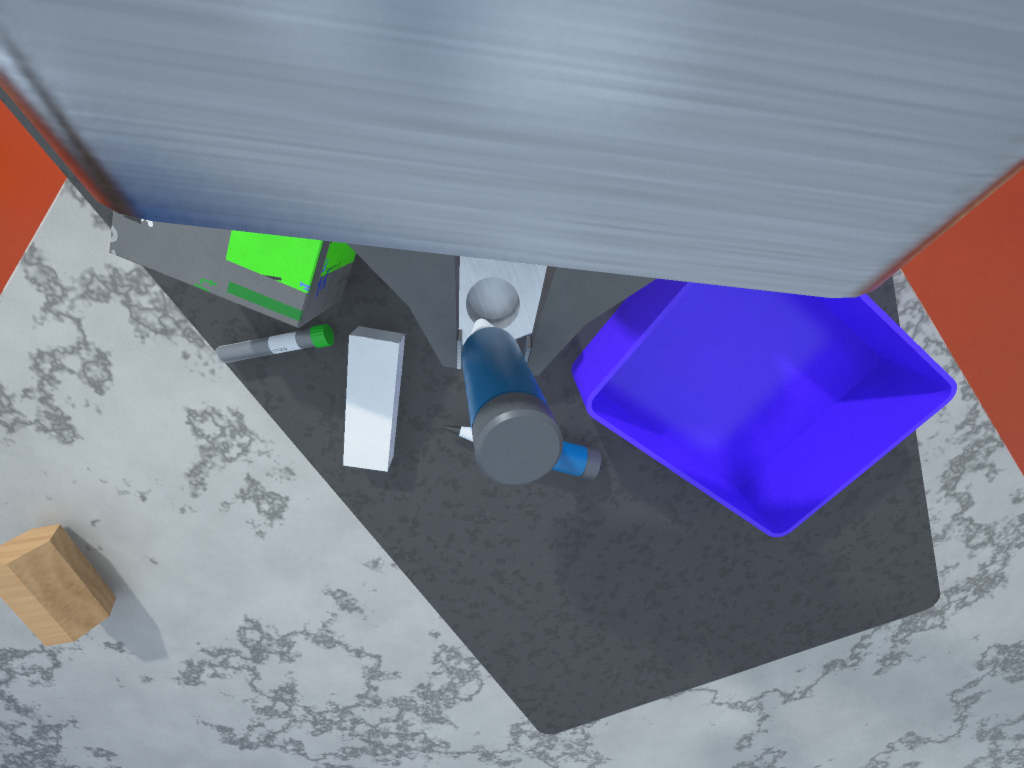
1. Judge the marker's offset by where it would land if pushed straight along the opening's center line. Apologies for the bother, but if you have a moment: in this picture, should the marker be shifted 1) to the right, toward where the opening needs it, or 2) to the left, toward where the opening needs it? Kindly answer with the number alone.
1
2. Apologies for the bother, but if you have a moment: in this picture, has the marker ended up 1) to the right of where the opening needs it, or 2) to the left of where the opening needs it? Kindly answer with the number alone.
2
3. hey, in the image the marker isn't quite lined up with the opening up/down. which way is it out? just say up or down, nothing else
up
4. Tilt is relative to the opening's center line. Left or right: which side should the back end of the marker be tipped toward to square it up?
Left
